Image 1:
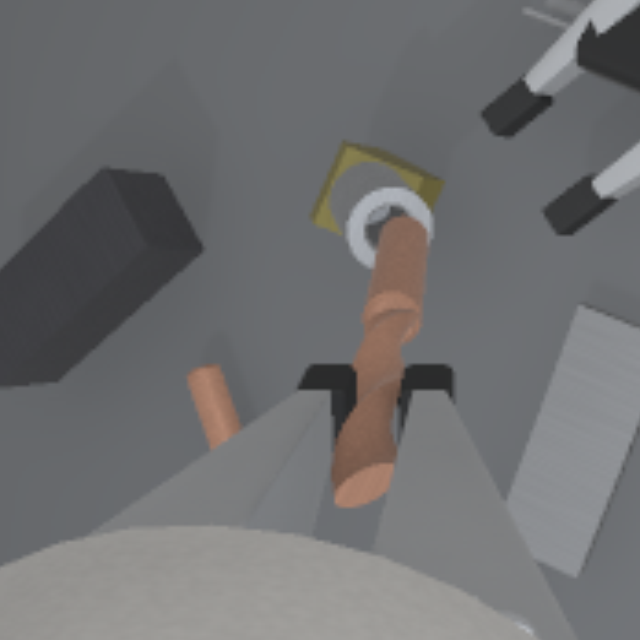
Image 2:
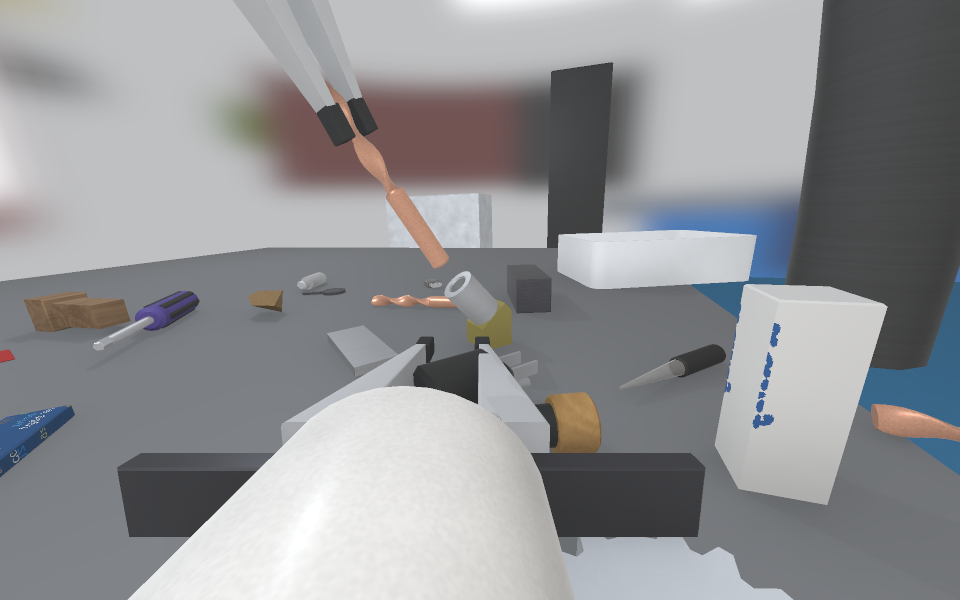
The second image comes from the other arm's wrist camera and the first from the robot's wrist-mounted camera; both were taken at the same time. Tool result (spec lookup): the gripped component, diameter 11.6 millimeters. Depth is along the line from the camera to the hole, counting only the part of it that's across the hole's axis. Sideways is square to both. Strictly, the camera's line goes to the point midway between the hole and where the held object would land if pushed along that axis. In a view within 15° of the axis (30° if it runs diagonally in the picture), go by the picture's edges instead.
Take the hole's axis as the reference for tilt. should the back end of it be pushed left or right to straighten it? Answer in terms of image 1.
right

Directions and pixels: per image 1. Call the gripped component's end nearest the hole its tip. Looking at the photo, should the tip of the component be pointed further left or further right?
It should be pointed further left.

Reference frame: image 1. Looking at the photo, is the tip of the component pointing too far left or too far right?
It's pointing too far right.

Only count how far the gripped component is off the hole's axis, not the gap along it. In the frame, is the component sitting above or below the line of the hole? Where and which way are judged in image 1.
Above

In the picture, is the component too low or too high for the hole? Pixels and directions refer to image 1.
It's too high in the picture.

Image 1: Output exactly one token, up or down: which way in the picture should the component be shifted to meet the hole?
down

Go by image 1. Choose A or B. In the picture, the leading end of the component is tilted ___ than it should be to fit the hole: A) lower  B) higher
B

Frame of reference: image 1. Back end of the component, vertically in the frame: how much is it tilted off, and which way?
3°, down

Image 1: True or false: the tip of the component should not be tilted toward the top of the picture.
True
